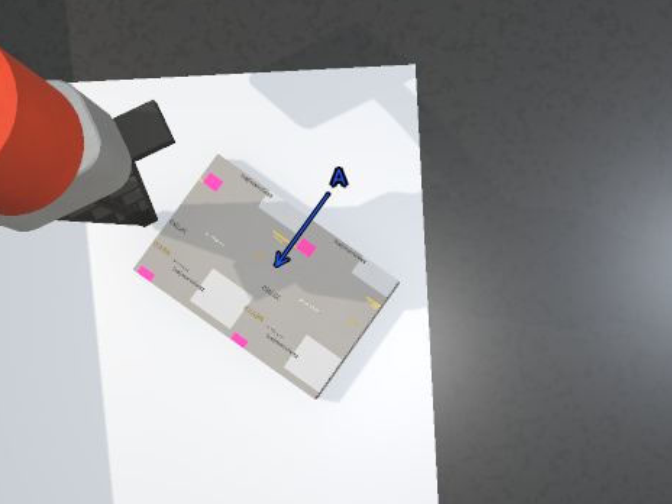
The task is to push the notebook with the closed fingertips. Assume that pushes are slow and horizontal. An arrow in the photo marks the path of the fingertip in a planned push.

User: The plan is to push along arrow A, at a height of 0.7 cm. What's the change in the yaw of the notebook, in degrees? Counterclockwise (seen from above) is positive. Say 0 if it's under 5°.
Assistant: 0
